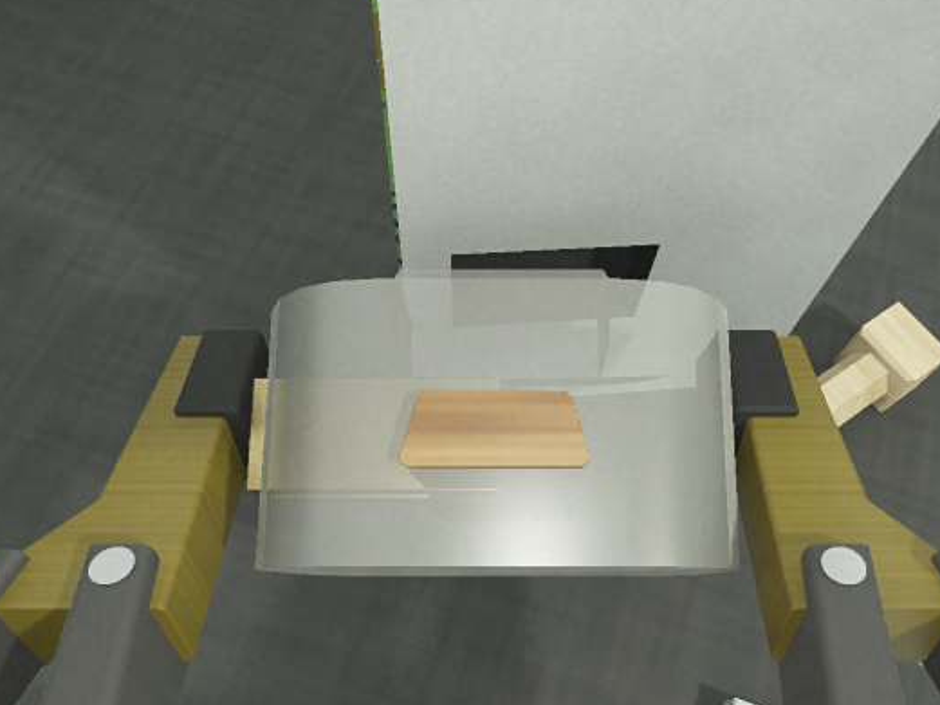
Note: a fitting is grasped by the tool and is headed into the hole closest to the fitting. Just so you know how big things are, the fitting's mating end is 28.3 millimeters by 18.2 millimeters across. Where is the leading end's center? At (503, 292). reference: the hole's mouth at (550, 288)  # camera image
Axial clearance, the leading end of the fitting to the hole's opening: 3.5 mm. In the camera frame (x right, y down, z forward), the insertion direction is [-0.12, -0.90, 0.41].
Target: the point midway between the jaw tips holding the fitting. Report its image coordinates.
(491, 366)
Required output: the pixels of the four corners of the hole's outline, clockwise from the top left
(451, 254), (660, 244), (634, 316), (451, 327)
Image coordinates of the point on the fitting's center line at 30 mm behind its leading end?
(501, 502)
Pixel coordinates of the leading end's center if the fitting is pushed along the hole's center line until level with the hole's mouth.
(500, 271)
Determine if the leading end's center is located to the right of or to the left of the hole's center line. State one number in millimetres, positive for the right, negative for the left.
-6.9
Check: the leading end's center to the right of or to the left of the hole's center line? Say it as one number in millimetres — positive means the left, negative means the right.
6.9
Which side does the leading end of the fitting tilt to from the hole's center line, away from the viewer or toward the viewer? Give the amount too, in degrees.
toward, 12 deg
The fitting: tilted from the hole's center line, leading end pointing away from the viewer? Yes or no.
no
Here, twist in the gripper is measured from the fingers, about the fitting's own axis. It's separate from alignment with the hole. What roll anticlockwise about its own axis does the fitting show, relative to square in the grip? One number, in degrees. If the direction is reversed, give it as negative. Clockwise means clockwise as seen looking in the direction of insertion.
0
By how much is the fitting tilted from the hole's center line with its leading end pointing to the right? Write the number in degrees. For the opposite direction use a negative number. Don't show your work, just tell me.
7
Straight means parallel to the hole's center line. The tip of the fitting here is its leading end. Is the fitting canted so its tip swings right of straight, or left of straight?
Right
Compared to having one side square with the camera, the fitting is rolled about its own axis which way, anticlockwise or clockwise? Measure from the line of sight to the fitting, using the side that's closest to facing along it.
anticlockwise
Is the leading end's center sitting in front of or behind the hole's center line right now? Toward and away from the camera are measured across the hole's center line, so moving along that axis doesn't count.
in front
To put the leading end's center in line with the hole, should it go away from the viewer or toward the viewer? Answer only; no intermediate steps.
away
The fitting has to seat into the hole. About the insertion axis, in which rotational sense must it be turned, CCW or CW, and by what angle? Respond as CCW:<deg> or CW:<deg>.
CW:5
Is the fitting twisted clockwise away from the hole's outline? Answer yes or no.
No
